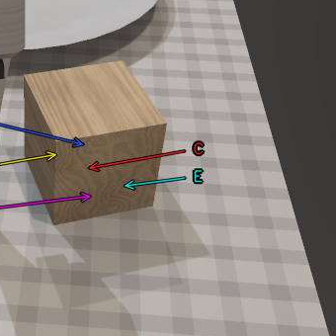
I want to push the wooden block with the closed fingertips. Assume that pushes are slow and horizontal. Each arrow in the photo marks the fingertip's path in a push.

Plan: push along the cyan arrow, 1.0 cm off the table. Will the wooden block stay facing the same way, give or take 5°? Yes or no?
No
